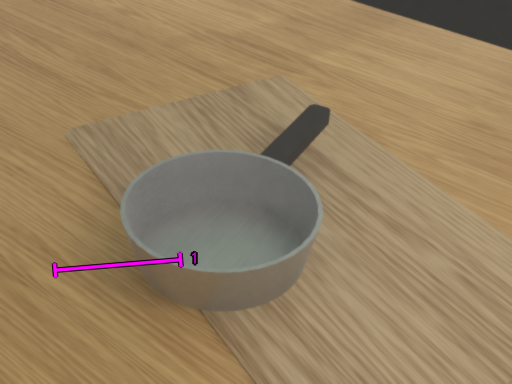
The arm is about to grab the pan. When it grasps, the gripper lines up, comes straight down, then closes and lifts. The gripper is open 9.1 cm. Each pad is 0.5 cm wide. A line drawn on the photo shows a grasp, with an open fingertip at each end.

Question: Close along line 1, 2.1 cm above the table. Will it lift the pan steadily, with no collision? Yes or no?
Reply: No
